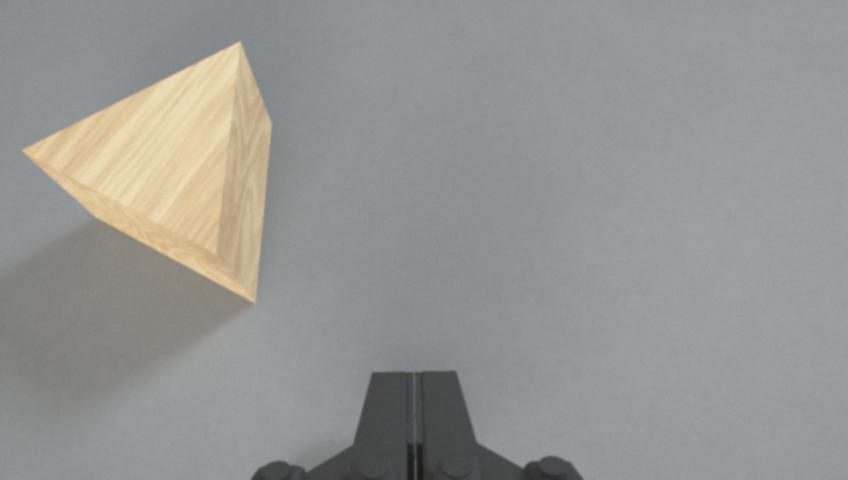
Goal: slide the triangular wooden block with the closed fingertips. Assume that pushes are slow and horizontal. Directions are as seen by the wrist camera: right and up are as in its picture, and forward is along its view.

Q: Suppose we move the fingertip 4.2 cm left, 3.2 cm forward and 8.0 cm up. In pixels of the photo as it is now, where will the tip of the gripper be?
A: [255, 74]

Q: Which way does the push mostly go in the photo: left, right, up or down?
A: up

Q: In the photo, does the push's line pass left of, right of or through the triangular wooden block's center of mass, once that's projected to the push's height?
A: Right of it

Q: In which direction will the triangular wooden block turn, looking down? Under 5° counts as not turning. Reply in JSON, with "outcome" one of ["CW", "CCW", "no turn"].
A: {"outcome": "CCW"}
